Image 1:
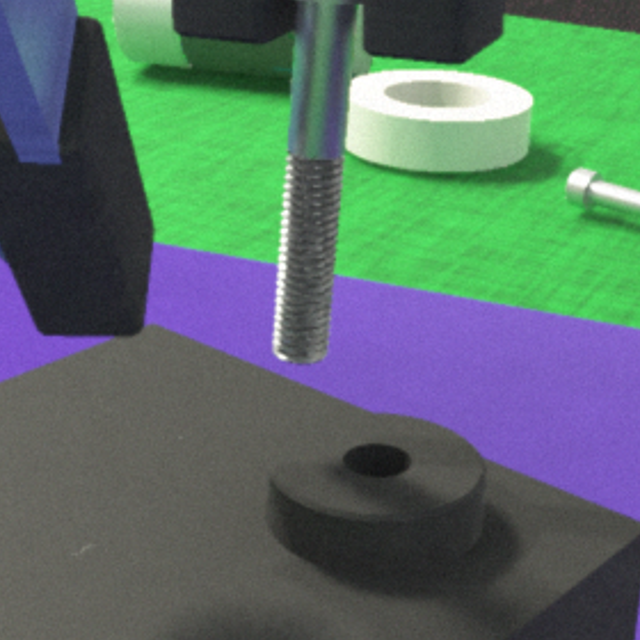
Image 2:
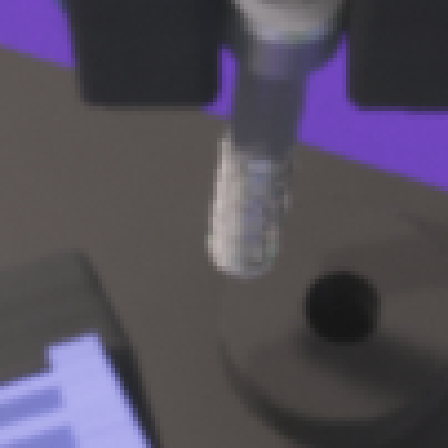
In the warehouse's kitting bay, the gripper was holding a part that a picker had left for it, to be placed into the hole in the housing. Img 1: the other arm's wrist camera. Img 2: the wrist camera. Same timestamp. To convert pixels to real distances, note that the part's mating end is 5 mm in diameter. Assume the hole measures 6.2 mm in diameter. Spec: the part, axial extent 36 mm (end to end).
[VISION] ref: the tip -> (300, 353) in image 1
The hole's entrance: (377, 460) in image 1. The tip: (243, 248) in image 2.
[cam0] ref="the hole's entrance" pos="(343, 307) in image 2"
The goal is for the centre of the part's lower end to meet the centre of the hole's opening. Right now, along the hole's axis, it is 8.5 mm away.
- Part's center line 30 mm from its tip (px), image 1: (327, 14)
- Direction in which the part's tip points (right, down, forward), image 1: [-0.11, 0.90, 0.43]
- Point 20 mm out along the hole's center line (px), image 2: (361, 193)
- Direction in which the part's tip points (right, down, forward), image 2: [-0.10, 0.48, 0.87]
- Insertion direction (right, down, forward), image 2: [-0.05, 0.47, 0.88]
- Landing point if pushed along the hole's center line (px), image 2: (241, 294)
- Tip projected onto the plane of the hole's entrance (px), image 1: (298, 438)

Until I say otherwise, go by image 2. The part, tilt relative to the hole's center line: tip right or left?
Left

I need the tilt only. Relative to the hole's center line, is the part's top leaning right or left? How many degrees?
Right, 3 degrees

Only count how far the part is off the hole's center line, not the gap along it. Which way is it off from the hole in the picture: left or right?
Left

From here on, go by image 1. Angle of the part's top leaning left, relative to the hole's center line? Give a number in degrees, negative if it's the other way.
-3

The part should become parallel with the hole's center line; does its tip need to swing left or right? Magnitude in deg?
Right, 3 degrees

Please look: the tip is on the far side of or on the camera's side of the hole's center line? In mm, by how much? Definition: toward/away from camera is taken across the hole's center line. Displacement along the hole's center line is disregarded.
Far side, 4 mm
